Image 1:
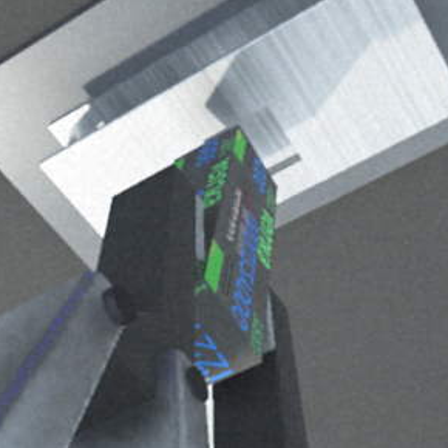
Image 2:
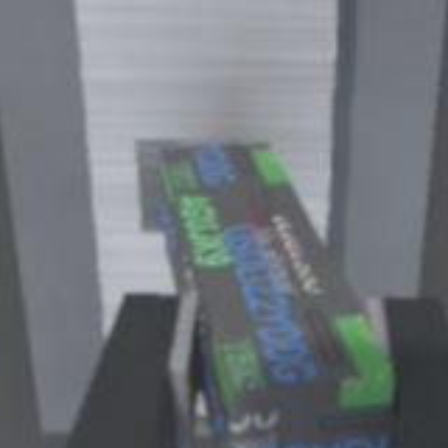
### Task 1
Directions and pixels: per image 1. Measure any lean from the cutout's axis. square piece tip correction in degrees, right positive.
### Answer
-6
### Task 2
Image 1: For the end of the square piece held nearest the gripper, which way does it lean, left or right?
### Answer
left
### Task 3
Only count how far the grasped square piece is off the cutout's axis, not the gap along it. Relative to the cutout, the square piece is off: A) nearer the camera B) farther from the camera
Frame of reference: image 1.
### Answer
A
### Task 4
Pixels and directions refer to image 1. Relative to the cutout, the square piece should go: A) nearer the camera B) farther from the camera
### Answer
B
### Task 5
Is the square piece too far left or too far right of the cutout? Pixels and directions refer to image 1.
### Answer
left
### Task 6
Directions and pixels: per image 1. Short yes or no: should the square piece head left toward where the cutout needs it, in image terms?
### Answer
No
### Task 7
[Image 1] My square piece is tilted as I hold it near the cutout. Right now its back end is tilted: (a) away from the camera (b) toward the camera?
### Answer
b
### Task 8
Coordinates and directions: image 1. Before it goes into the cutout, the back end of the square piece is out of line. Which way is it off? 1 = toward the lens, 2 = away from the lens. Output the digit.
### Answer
1
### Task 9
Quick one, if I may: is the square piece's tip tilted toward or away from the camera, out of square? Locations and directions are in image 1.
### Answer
Away
